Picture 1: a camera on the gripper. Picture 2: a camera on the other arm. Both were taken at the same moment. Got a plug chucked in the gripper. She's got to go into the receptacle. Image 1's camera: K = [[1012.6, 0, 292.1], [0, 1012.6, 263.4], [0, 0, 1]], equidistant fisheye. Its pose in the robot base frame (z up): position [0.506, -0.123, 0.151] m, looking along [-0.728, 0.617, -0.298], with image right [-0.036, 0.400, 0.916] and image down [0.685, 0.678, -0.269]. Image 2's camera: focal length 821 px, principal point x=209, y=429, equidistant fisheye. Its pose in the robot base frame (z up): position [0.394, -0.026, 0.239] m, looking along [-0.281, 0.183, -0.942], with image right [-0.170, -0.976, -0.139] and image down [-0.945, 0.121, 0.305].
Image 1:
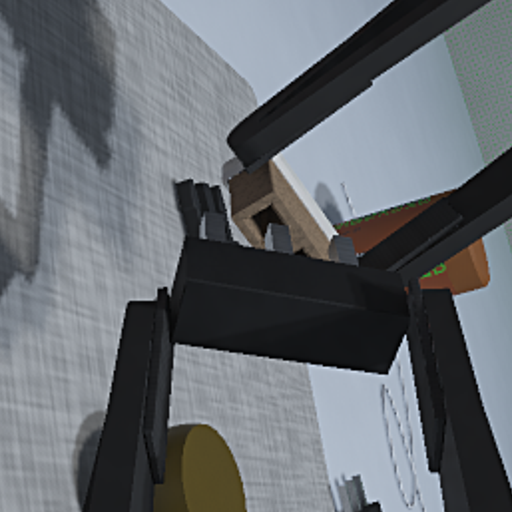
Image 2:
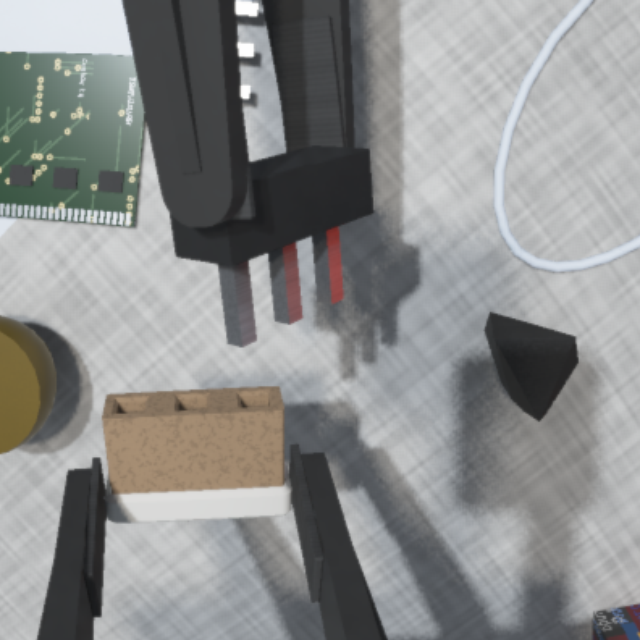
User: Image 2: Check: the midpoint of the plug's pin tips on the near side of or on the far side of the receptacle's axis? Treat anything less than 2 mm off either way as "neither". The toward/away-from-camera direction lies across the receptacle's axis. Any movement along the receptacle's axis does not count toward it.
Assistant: near side
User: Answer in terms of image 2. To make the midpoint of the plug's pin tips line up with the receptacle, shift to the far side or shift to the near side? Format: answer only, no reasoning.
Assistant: far side
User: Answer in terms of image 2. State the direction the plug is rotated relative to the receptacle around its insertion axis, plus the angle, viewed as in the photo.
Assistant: counterclockwise, 43°
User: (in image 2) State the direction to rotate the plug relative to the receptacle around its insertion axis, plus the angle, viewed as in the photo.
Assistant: clockwise, 43°
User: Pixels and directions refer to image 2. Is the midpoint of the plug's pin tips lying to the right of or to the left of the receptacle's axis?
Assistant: right
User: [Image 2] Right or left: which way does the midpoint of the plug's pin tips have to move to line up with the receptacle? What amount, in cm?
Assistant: 1.8 cm left
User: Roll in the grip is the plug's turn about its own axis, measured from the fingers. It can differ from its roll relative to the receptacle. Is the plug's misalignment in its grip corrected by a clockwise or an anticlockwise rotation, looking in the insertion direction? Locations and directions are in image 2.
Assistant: Anticlockwise
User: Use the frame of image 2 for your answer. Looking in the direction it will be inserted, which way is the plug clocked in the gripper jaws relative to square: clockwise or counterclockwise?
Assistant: Clockwise
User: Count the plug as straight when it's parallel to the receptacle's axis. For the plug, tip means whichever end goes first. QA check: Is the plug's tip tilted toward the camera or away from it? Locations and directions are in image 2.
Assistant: The tip is tilted 2° toward the camera.
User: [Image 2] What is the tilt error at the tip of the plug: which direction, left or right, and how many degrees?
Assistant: Right, 4°
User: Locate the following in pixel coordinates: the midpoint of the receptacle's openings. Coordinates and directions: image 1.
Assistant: x=297, y=266
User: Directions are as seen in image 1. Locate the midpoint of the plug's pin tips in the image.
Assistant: x=276, y=232
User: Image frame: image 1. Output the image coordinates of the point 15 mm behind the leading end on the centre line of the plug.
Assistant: x=284, y=281
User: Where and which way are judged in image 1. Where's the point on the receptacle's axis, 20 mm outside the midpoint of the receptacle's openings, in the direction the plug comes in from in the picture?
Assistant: x=307, y=319
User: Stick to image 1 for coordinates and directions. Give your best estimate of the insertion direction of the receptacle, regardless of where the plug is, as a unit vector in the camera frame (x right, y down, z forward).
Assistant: [-0.09, -0.50, 0.86]
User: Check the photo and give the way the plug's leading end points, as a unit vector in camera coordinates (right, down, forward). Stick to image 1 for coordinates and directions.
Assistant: [-0.10, -0.57, 0.81]
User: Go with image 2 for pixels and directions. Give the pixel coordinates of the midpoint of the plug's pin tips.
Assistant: x=288, y=319
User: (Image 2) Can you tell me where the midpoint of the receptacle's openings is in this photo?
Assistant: x=192, y=401
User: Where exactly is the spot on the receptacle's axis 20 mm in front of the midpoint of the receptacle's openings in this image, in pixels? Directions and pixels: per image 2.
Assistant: x=187, y=304
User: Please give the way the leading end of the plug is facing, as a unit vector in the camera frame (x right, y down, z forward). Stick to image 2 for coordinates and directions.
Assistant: [0.12, 0.88, 0.46]
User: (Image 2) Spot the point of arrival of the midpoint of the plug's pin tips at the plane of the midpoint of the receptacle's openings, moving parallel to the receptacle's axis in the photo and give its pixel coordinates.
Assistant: x=288, y=408
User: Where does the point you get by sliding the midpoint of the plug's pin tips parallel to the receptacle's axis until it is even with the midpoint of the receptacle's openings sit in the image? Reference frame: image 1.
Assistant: x=269, y=189
